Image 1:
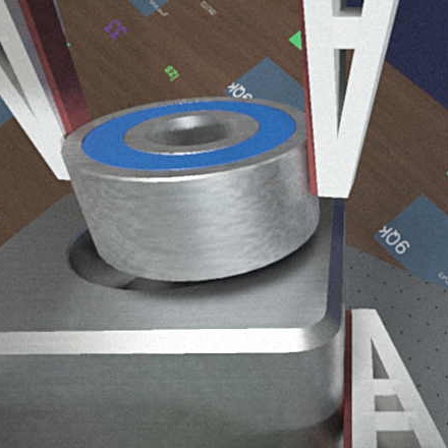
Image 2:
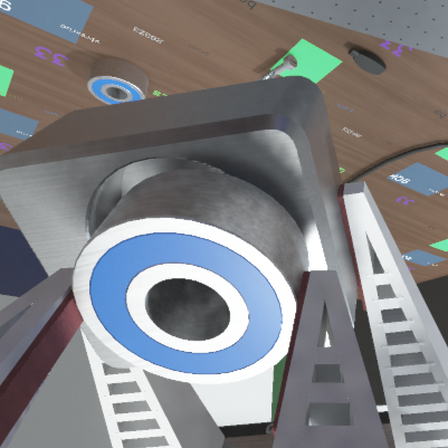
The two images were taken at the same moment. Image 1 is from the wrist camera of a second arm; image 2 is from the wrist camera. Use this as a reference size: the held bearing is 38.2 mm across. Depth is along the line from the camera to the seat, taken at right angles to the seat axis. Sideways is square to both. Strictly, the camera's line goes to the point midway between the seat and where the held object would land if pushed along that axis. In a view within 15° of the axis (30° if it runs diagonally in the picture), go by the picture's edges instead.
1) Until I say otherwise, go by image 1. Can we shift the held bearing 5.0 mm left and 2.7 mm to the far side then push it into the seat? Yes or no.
No. Tilt the held bearing's back end 3° to the far side, pivoting on its leading end. Then make that move, and push it straight in.
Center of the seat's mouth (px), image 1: [184, 231]
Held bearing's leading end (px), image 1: [211, 219]
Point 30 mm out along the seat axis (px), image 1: [141, 45]
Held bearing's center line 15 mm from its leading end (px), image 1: [193, 133]
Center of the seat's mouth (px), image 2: [187, 249]
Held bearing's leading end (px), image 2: [211, 257]
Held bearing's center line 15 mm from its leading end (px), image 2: [189, 308]
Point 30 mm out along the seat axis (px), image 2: [124, 354]
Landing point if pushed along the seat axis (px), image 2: [215, 249]
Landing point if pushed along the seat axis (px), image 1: [214, 233]
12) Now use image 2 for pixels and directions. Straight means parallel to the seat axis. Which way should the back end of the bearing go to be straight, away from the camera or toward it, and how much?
Toward the camera, 2 degrees.
